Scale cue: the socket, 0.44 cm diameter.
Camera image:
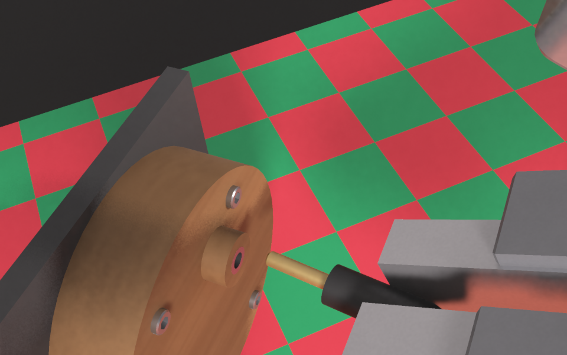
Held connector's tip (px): (268, 257)
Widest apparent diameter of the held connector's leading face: 11 px
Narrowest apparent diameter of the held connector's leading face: 4 px
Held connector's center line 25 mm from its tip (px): (357, 295)
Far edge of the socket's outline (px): (240, 261)
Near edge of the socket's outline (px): (235, 259)
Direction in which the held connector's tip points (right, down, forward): [-0.86, -0.31, 0.40]
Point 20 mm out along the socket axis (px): (311, 284)
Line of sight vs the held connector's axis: 68°
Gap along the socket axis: 6.9 mm
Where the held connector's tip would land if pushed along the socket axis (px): (244, 249)
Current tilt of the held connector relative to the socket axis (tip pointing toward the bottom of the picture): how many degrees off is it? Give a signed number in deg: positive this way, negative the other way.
-5
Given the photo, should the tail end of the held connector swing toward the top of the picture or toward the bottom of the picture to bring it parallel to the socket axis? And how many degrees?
Up, 5°
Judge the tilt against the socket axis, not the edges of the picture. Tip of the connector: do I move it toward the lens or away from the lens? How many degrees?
Toward the lens, 5°
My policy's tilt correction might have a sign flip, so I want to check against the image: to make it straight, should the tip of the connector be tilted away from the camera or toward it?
The tip should be tilted toward the camera.
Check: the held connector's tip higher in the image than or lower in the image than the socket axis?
Higher
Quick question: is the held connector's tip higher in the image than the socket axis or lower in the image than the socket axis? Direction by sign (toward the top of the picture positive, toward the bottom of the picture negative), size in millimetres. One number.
3.0
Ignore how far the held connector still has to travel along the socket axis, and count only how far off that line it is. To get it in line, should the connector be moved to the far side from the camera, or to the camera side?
To the camera side, 2.0 mm.
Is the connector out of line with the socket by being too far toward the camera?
No
